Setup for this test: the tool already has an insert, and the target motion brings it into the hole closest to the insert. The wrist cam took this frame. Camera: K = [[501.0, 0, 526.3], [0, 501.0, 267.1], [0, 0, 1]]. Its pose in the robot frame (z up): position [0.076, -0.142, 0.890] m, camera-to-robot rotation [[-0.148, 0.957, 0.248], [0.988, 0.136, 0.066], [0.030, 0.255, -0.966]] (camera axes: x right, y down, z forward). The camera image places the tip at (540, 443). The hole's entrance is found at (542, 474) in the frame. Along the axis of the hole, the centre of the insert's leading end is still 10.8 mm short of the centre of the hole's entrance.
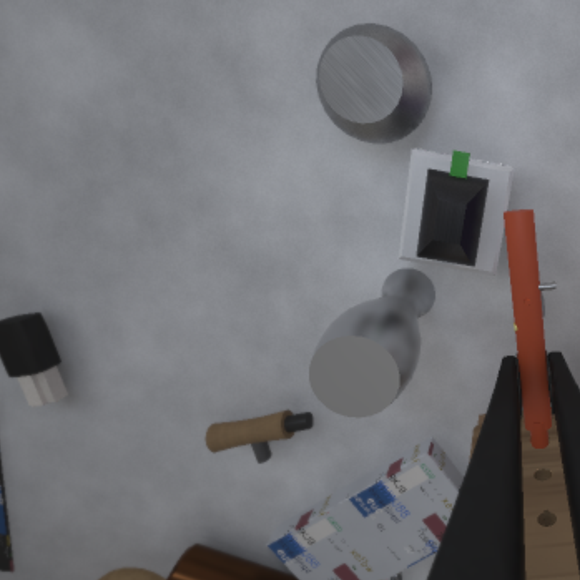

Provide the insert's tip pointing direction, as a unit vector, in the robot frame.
[0.97, 0.24, 0.00]

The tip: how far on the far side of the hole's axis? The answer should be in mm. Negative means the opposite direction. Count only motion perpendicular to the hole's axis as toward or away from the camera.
+1.2

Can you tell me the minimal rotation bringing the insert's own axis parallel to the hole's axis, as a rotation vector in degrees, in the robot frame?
[0, 0, 0]

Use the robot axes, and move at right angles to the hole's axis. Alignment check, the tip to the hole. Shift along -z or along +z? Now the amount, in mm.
1.2 mm +z

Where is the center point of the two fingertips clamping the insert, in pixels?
(533, 370)

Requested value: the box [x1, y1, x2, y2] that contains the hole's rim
[533, 468, 551, 480]

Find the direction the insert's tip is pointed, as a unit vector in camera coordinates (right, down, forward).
[0.09, 0.96, 0.26]

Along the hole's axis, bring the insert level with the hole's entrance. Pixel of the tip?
(542, 471)
